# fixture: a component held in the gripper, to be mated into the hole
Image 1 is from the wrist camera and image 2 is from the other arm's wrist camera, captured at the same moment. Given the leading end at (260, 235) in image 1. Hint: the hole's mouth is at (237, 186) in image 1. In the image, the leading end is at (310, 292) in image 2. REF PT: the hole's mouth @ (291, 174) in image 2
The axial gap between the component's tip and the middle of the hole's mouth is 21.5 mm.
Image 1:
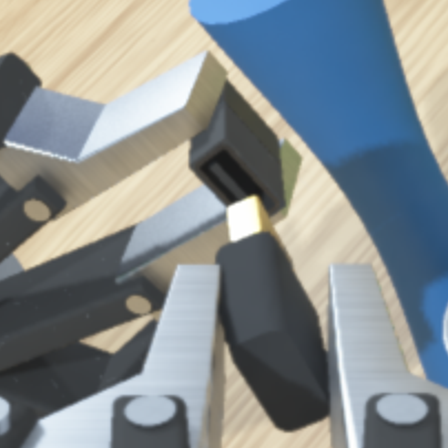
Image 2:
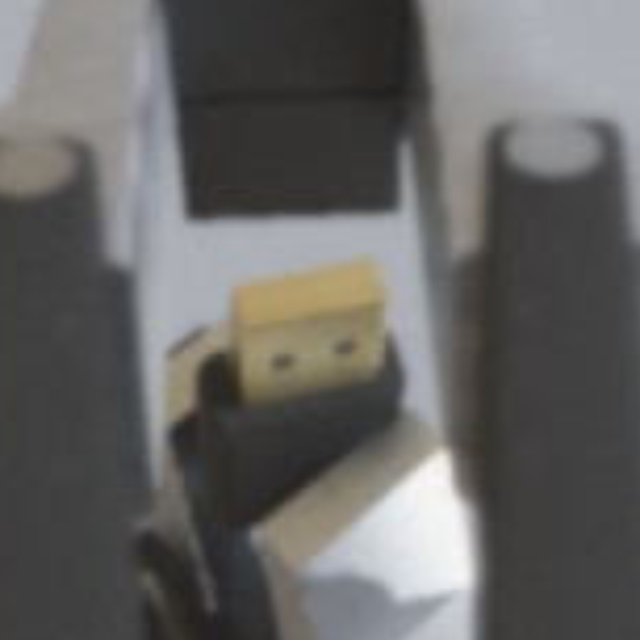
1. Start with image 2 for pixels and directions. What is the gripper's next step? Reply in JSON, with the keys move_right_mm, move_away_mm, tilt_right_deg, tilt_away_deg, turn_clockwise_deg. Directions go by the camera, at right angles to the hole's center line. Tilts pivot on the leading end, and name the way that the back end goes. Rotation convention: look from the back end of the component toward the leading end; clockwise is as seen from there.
{"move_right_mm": -1.1, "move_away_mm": -4.5, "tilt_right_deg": 4, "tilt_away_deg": 0, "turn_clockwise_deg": -14}

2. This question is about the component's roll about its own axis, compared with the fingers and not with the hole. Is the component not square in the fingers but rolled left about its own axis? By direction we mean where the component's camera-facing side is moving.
yes
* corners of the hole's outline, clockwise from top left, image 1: (197, 167), (224, 147), (276, 204), (250, 223)
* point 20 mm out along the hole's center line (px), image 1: (240, 253)
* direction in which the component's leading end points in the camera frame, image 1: [-0.09, -0.62, 0.78]
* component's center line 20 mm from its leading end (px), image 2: (297, 421)
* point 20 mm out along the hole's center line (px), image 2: (297, 330)
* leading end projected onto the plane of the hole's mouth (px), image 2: (306, 123)
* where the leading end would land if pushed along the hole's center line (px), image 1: (255, 164)

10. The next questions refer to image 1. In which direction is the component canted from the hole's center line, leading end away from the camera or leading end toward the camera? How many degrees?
3.2° toward

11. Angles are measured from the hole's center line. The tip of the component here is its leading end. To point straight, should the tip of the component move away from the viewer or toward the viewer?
away
